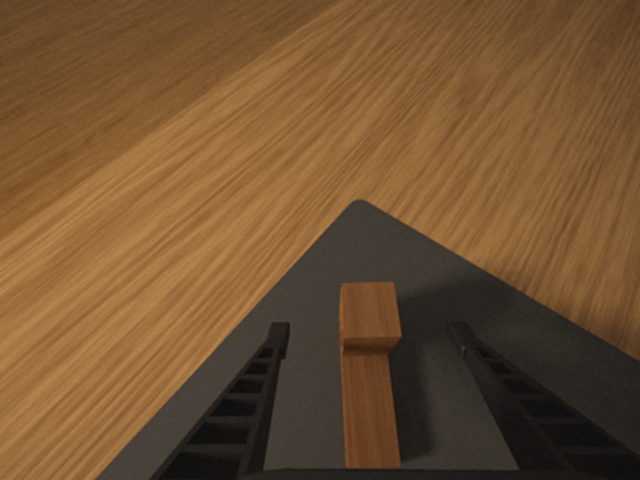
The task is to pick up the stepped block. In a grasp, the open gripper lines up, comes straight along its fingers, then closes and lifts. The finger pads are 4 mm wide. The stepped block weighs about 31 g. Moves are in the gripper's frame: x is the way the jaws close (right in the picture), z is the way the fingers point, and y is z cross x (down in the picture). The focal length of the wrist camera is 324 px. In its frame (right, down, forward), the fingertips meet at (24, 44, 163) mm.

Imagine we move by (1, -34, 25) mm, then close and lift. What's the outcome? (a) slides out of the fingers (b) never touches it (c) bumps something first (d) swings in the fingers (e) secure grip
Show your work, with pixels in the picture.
Open fingertips: (293, 246) and (438, 244)
Their height above the table: 48 mm
Way in: clear.
Between the pads: nothing. They close 9 mm to the side of it.
Answer: b

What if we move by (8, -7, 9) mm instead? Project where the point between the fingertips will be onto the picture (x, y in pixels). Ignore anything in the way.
(382, 305)

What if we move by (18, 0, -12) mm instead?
(409, 342)
